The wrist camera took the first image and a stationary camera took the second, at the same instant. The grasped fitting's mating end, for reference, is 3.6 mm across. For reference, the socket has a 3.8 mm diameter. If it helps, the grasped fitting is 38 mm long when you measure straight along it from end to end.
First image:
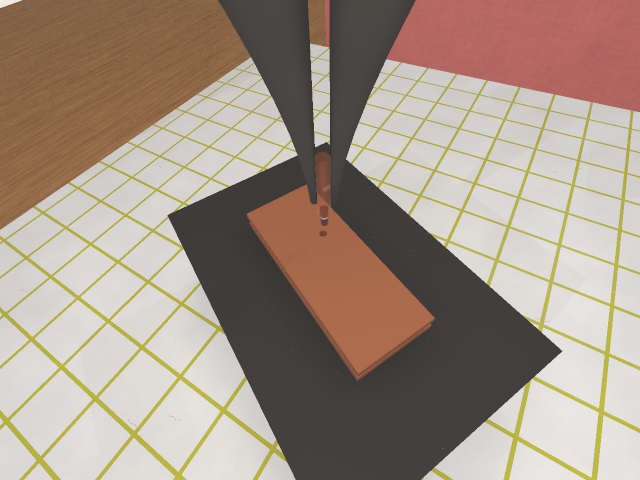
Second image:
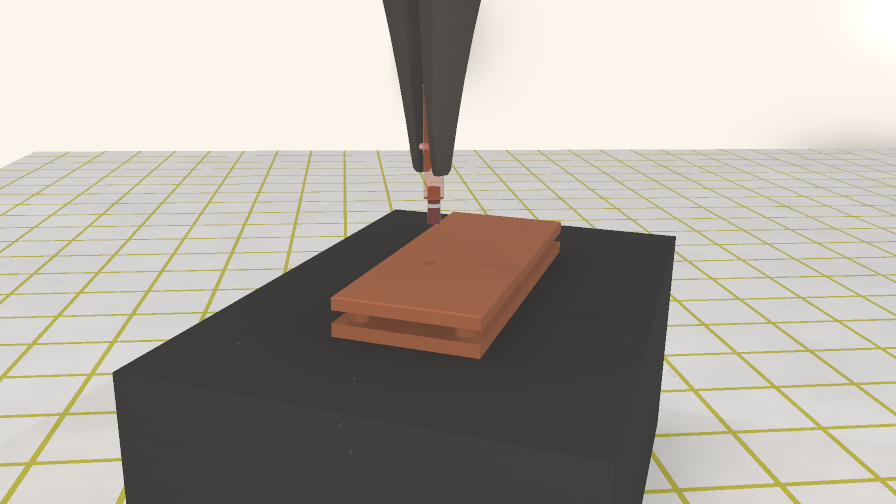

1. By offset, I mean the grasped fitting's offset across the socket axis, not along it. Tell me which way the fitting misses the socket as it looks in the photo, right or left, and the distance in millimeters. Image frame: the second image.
Right, 1.4 millimeters
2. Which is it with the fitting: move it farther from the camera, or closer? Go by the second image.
Move it closer to the camera, 2.4 mm.
